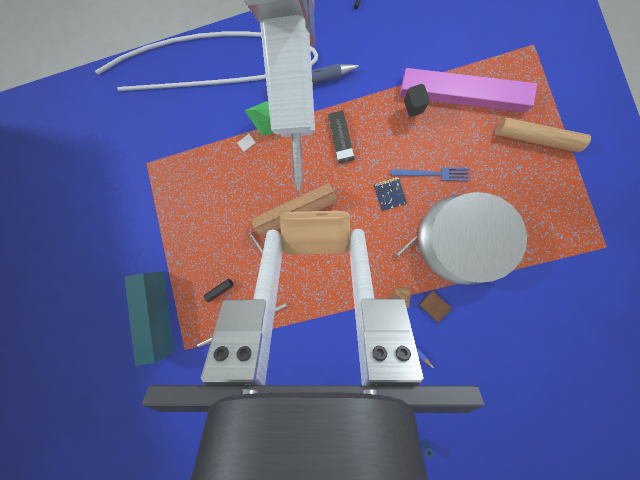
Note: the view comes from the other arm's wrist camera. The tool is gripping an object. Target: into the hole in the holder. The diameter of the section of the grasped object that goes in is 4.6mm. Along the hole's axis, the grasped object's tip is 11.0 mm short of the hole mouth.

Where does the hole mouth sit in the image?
(321, 214)

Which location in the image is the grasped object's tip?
(298, 194)

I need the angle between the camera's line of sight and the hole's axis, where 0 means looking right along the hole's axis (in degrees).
79 degrees

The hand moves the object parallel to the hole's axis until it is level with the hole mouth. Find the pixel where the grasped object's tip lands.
(299, 215)

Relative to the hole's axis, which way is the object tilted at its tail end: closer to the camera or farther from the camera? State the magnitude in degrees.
0 degrees

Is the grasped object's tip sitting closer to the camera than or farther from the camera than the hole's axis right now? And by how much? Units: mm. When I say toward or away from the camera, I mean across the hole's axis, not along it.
Unclear from this view: somewhere between 5.0 mm closer and 7.0 mm farther. I'd look again from closer, or from another side.
